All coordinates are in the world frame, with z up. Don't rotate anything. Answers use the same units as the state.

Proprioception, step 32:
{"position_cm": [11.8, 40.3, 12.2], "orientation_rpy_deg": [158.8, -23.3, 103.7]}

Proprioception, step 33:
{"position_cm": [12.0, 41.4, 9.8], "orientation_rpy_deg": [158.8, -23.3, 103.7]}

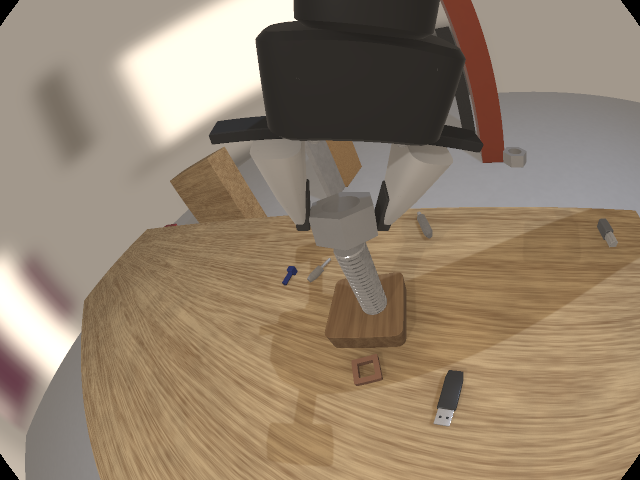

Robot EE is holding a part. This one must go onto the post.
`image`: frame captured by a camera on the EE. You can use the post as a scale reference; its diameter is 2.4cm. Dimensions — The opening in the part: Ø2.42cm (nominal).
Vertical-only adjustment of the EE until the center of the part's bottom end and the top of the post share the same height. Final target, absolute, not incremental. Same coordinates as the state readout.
[12.0, 41.4, 8.7]
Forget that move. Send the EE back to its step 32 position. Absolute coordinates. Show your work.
Now at [12.0, 41.4, 9.8]
Move by [-0.2, -1.1, 2.4]
x: 12.0 - 0.2 = 11.8
y: 41.4 - 1.1 = 40.3
z: 9.8 + 2.4 = 12.2
Answer: [11.8, 40.3, 12.2]
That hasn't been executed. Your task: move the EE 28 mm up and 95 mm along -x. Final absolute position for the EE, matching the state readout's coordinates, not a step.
[2.5, 41.4, 12.6]
